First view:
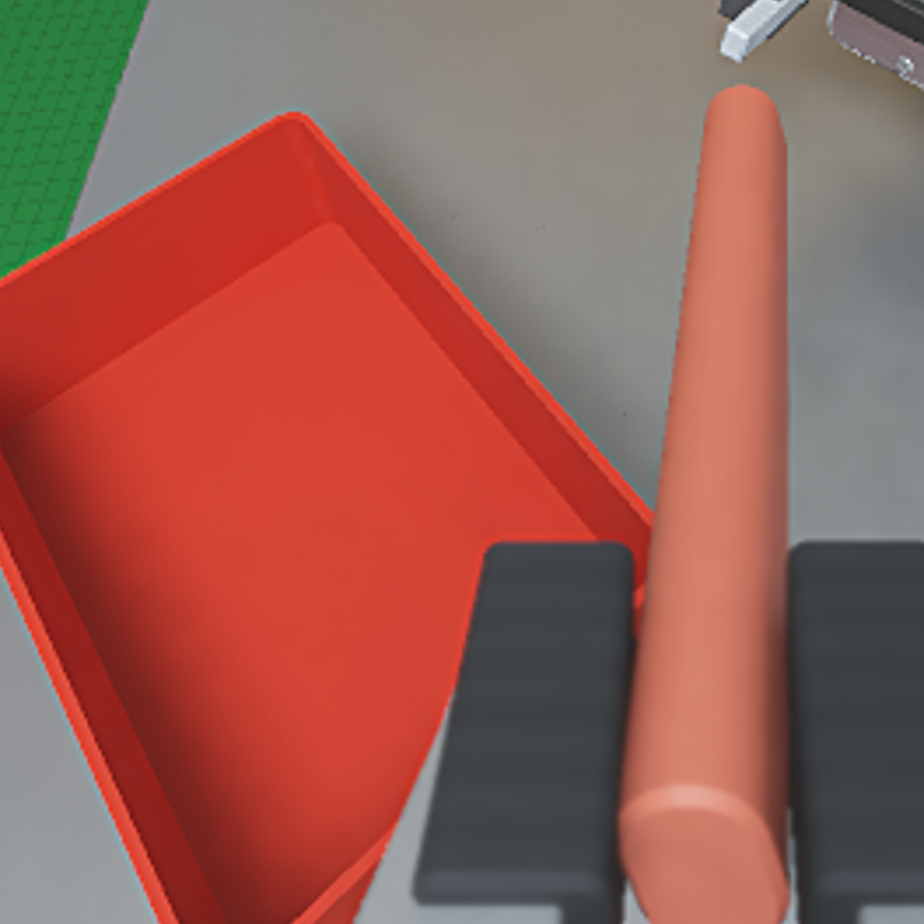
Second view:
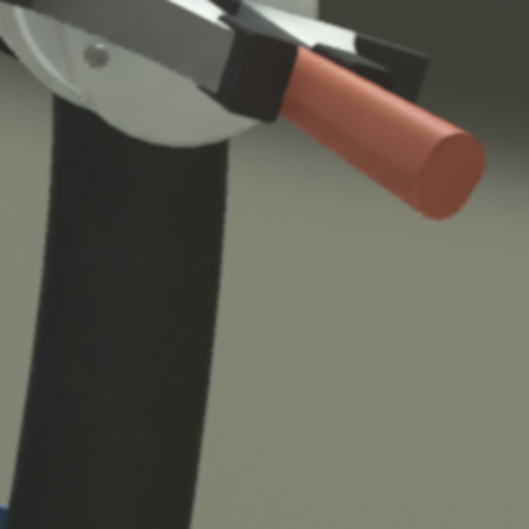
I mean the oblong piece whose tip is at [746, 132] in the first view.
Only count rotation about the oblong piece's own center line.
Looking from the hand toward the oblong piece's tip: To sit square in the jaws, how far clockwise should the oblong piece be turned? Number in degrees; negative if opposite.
+15.1
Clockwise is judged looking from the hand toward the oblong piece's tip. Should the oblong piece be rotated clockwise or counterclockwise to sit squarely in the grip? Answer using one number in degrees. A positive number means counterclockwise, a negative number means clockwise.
-15.1
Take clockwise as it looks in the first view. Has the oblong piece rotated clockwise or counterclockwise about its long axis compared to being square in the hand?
counterclockwise
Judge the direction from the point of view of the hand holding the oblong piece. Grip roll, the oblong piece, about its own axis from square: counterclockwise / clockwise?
counterclockwise
